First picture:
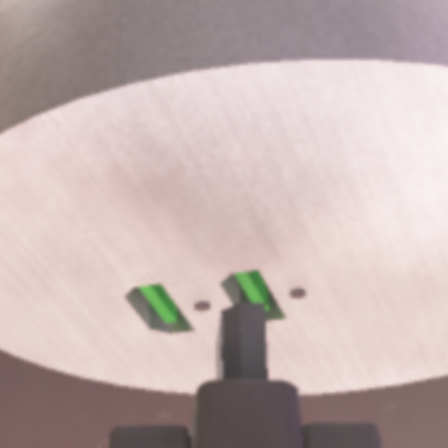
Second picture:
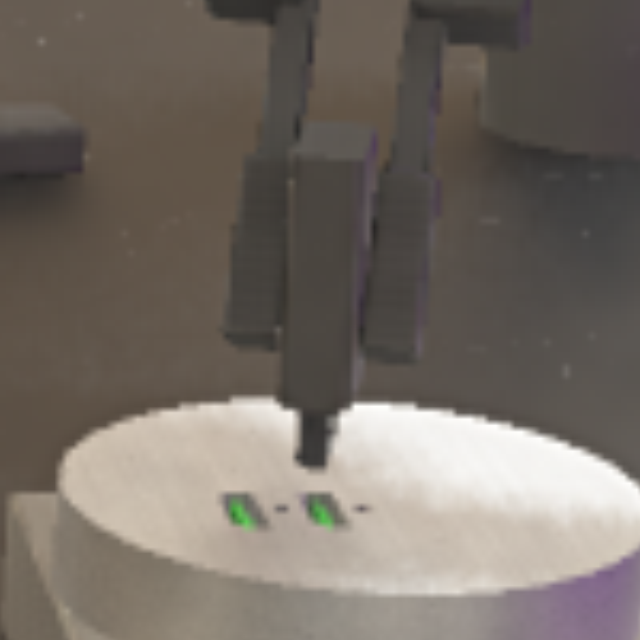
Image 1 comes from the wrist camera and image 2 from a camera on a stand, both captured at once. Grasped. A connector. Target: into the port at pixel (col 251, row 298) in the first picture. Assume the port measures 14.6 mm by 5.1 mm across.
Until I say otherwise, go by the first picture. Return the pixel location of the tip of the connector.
(238, 326)
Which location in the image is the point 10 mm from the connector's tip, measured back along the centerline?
(242, 420)
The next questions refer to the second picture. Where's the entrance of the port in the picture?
(323, 509)
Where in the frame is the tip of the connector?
(315, 453)
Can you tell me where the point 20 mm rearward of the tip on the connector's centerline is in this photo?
(324, 314)
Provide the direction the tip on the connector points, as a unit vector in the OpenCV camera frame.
[-0.06, 0.98, 0.18]
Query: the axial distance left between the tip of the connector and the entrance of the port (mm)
5.8 mm
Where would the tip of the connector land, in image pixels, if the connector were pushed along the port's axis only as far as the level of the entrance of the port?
(312, 494)
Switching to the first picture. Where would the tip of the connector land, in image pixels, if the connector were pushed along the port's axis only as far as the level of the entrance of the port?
(236, 275)
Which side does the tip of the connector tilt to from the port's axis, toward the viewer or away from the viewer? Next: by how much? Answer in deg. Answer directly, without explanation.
Toward, 1°
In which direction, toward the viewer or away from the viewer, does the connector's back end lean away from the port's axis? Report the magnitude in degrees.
Away, 1°
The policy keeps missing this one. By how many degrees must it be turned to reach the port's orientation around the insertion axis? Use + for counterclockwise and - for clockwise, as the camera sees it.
18°
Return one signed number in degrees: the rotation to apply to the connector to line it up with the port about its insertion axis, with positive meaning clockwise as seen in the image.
-18
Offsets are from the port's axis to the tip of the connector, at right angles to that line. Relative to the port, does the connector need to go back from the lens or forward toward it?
Back from the lens, 6.4 mm.
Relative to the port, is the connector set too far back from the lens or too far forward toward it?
Too far forward toward the lens, 6.4 mm.
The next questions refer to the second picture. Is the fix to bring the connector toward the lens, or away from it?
Toward the lens, 6.4 mm.
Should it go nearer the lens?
Yes
